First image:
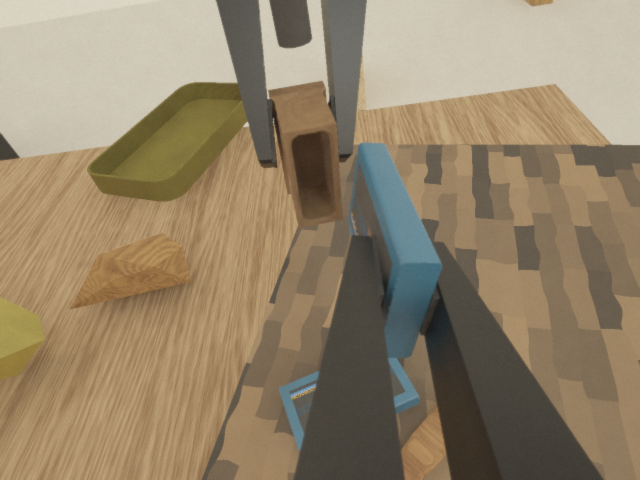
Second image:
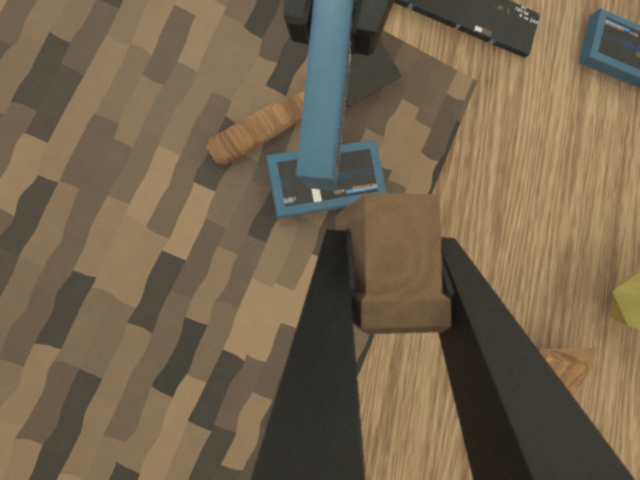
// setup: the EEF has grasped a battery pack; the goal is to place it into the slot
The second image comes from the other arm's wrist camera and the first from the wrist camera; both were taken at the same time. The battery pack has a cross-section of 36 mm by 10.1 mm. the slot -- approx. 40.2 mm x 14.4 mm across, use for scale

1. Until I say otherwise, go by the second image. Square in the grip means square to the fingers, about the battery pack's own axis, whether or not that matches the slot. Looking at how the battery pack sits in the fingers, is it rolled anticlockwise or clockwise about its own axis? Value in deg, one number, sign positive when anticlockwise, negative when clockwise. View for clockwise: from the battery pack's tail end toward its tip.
0.0
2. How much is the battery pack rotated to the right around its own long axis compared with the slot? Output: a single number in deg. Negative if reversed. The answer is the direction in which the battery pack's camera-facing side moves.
-10.4
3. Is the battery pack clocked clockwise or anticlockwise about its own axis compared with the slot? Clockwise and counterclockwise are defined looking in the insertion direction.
Clockwise
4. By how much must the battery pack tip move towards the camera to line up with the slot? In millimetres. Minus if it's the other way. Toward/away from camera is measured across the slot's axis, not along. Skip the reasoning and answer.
-1.7
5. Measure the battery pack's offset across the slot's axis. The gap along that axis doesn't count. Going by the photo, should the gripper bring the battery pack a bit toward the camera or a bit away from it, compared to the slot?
A bit away from the camera, 1.7 mm.
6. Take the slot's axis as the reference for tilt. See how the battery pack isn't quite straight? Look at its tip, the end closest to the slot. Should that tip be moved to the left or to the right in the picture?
Right
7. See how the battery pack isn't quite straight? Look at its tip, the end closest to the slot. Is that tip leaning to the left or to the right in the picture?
Left
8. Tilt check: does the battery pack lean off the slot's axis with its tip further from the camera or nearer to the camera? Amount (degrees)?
Further, 5.7°
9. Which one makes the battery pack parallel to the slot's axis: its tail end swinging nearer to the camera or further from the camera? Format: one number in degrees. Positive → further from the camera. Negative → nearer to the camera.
+5.7
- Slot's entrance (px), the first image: (315,181)
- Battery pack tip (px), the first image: (365,186)
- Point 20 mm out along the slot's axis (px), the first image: (325,213)
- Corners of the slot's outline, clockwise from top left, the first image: (290,138), (329,131), (336,216), (303,222)
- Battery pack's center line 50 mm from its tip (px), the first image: (393,274)
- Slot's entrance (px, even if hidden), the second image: (378,207)
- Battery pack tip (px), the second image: (318,184)
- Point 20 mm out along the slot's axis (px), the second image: (377,142)
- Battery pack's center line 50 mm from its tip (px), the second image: (336,15)
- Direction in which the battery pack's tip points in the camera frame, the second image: [-0.11, 0.99, 0.06]
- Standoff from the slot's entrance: 7.0 mm
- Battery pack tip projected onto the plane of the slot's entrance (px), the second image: (318,207)
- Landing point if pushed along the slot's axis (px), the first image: (361,176)
